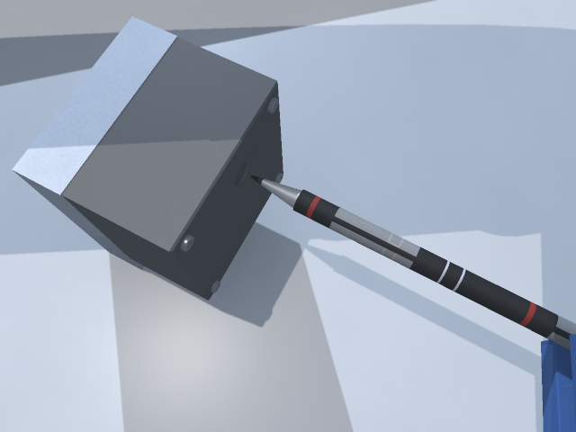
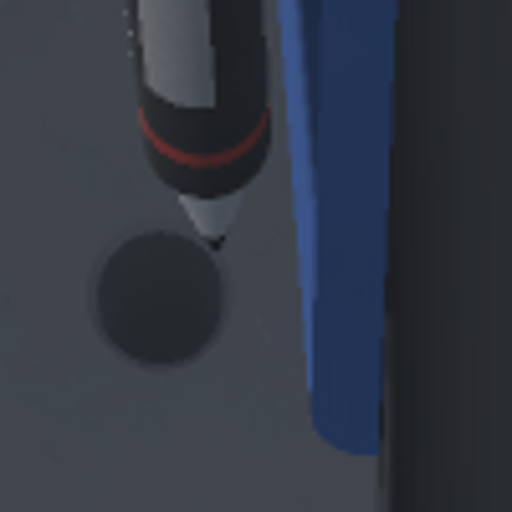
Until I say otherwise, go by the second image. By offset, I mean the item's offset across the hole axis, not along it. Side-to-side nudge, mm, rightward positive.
-3.9 mm
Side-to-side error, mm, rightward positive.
3.9 mm
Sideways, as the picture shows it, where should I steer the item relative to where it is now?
Further left
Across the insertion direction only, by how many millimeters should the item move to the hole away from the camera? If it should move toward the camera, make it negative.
-1.9 mm
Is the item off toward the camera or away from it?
away
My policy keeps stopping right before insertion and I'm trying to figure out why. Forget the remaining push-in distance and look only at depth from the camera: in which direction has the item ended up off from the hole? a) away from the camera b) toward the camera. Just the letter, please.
a
